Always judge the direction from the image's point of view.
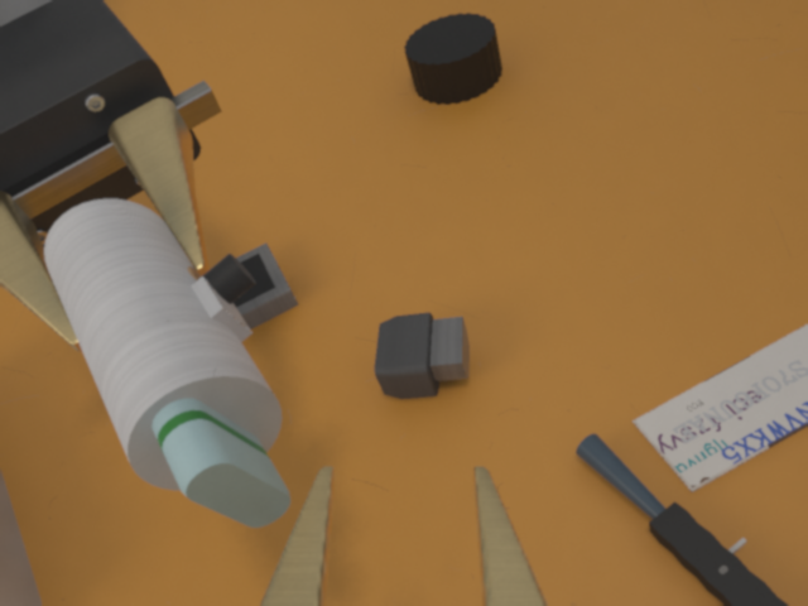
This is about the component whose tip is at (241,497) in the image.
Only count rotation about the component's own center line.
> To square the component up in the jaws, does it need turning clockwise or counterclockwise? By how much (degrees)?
clockwise, 12°
